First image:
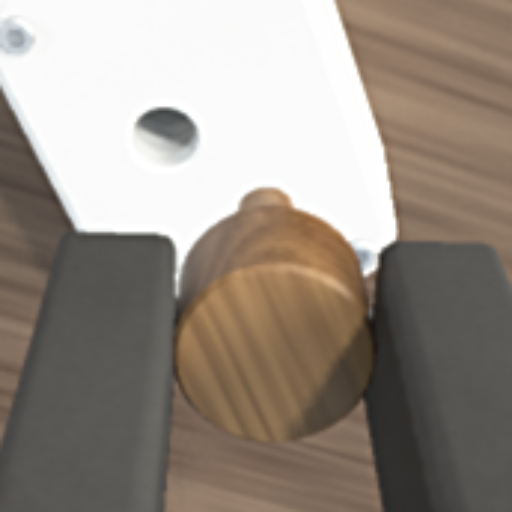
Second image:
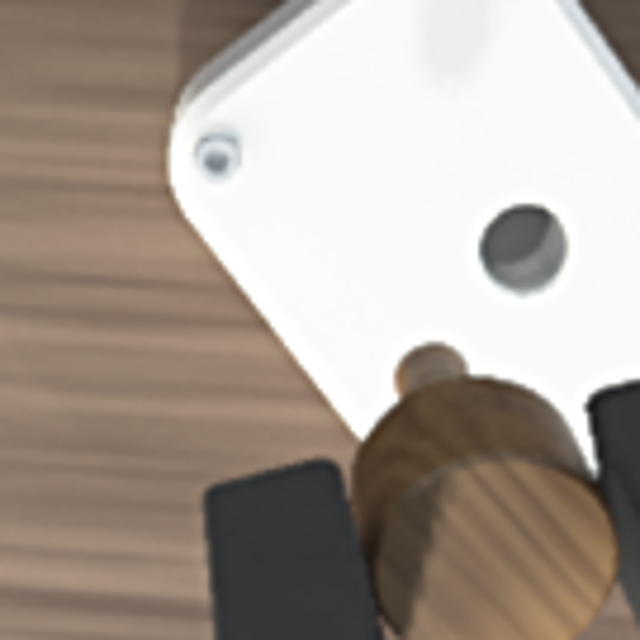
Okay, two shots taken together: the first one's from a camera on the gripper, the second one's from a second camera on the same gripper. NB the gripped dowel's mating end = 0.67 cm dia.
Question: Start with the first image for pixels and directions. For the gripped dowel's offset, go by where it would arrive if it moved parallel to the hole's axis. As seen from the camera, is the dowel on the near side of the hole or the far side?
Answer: near

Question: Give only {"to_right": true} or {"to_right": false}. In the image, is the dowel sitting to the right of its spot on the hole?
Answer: {"to_right": true}

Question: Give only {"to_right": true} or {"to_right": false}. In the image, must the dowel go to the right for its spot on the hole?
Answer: {"to_right": false}

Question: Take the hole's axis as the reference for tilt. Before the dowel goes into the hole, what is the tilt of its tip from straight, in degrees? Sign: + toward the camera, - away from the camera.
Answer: -10°

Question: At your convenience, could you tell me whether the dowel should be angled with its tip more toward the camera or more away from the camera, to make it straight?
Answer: Toward
